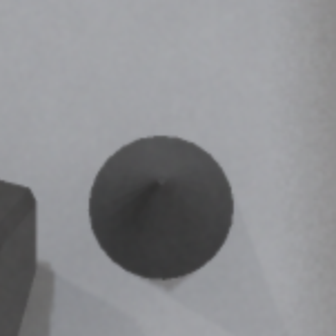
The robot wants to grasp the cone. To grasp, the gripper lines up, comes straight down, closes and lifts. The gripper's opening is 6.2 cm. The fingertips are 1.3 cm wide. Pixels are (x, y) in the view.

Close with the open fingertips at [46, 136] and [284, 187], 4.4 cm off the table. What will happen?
The fingers miss it, and close on air.
